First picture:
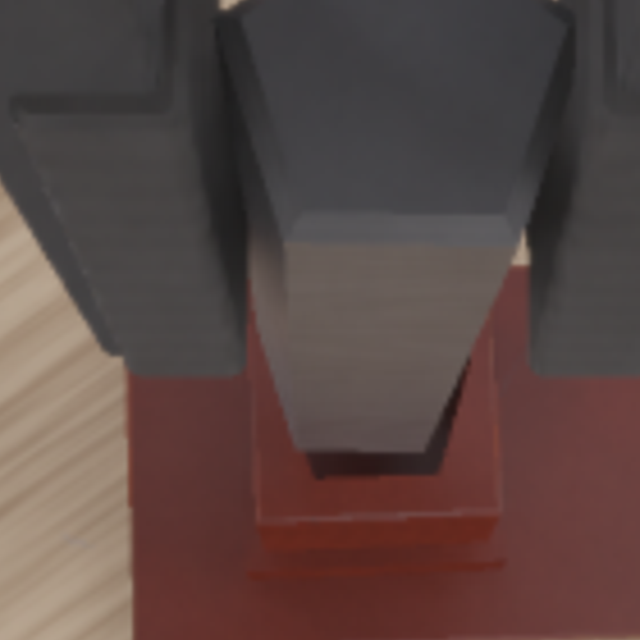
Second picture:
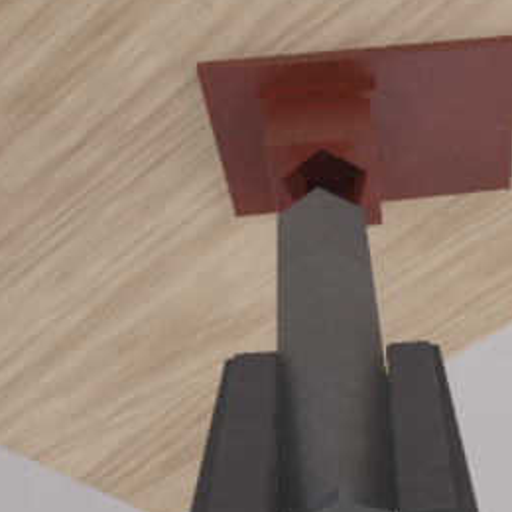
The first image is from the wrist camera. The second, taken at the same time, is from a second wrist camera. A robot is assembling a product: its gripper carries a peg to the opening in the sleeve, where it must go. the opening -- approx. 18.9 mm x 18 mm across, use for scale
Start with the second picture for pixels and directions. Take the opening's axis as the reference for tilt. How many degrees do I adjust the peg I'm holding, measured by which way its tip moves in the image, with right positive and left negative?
2°
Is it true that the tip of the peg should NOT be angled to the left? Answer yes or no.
yes
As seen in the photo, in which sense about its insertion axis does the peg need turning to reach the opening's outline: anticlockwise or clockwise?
anticlockwise
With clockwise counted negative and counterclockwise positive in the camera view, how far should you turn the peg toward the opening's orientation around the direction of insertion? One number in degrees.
+3°
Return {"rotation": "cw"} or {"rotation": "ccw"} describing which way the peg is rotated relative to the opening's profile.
{"rotation": "cw"}
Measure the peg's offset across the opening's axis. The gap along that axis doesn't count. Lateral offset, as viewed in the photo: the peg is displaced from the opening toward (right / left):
Left
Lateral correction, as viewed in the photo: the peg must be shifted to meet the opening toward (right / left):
Right
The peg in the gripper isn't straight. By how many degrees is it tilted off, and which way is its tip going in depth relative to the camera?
4°, tip toward the camera
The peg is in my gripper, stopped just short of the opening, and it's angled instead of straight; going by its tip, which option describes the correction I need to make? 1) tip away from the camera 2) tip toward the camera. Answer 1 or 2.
1
